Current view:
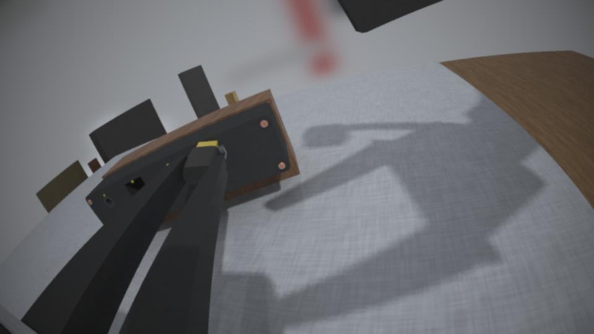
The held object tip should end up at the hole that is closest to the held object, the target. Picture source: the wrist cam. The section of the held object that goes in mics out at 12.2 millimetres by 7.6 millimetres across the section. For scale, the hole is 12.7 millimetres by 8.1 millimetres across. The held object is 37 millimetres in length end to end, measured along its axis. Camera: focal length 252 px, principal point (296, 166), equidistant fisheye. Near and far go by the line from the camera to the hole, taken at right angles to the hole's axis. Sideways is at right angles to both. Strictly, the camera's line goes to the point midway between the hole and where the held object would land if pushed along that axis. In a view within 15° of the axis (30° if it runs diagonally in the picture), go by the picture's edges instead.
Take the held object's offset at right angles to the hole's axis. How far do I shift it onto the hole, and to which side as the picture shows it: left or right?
6.7 mm to the right

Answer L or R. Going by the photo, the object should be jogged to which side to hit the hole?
R

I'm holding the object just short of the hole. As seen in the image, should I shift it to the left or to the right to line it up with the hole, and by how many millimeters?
To the right, 6.7 mm

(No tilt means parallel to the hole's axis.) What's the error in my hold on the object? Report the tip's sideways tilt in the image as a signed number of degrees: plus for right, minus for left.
-3°

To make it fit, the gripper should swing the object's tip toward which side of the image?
Right

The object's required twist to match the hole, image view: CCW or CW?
CCW

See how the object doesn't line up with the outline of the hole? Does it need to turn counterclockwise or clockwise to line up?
counterclockwise

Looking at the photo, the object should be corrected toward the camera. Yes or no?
No

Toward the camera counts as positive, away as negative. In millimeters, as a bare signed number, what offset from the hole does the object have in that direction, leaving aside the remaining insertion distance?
3.5
